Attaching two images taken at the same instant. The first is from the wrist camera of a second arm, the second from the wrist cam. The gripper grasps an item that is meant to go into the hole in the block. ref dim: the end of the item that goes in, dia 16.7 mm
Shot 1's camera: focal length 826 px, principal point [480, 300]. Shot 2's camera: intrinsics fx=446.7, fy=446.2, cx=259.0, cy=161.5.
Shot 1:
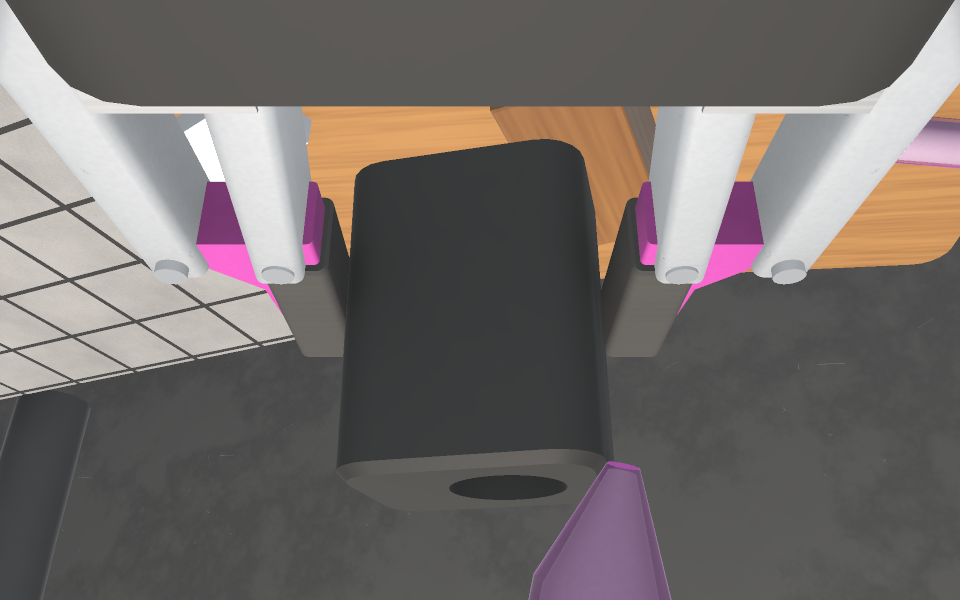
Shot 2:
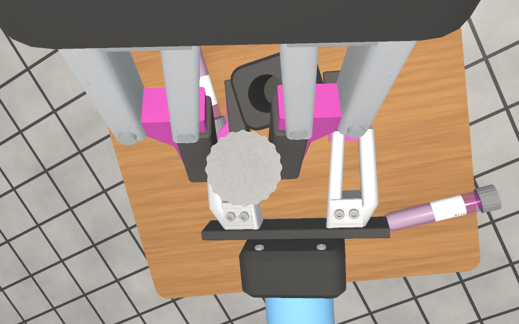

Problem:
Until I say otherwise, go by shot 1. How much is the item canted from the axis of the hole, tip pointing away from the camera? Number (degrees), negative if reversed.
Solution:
-5
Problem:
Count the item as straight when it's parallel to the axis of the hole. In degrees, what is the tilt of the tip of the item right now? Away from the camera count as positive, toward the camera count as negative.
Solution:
-5°
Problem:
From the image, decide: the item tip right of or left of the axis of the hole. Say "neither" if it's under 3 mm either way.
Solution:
Right
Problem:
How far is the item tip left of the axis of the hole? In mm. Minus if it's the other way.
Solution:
-16.1
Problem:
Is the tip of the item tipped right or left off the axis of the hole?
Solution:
Right
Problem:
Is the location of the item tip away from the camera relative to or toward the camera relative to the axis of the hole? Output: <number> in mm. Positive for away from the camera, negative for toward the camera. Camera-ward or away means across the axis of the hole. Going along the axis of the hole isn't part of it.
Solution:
-26.2
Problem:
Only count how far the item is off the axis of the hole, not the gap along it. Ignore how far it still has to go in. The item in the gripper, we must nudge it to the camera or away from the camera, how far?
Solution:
Away from the camera, 26.2 mm.
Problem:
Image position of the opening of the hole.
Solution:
[508, 488]
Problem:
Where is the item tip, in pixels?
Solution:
[623, 465]
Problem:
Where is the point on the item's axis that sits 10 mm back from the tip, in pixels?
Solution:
[609, 547]
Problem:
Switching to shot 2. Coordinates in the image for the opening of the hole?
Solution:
[266, 93]
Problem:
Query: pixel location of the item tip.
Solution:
[243, 152]
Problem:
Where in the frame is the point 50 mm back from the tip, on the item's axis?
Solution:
[243, 157]
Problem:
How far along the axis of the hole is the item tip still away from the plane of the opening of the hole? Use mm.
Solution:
3.1 mm
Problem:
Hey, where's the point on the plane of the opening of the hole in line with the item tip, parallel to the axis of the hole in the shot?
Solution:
[244, 151]
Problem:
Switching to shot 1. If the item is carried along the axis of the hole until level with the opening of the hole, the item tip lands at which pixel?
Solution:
[621, 441]
